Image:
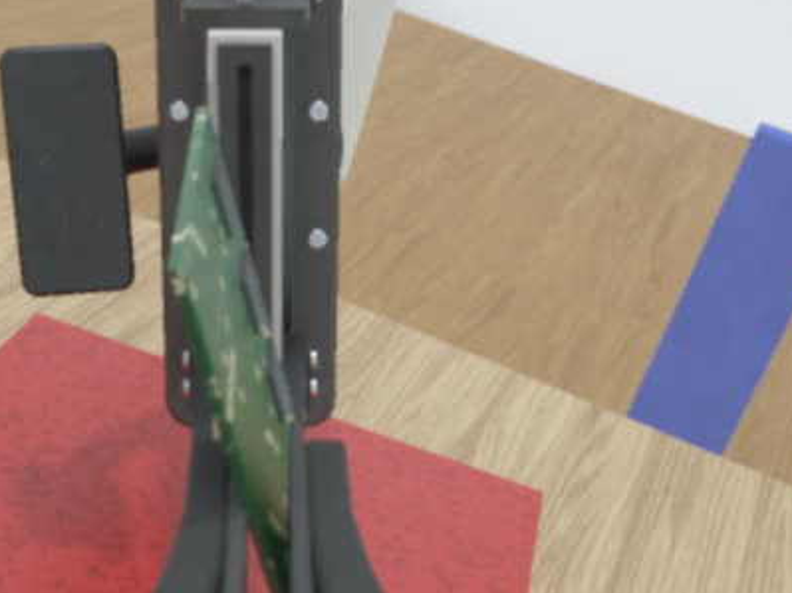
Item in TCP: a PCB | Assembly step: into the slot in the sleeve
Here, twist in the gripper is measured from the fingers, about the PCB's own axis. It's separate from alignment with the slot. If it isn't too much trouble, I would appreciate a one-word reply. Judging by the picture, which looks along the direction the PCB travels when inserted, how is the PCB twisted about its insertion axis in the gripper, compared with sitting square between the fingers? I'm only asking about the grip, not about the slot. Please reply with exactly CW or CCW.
CCW
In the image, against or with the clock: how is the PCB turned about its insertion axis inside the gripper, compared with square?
against the clock
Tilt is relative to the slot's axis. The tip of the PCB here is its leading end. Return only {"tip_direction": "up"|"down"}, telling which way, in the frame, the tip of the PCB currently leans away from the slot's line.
{"tip_direction": "up"}
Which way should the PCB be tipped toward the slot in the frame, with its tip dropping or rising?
dropping
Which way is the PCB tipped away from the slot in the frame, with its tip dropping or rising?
rising
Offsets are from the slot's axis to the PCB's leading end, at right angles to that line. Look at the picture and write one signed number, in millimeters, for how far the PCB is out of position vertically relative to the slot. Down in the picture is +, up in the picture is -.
+2 mm
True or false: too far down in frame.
True
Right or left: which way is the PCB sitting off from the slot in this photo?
right
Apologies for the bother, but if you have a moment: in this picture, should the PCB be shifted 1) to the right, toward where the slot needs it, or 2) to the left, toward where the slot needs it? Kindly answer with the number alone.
2
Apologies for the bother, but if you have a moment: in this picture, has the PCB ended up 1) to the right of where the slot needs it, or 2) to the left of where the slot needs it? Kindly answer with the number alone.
1
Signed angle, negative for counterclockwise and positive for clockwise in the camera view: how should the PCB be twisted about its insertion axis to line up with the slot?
15°
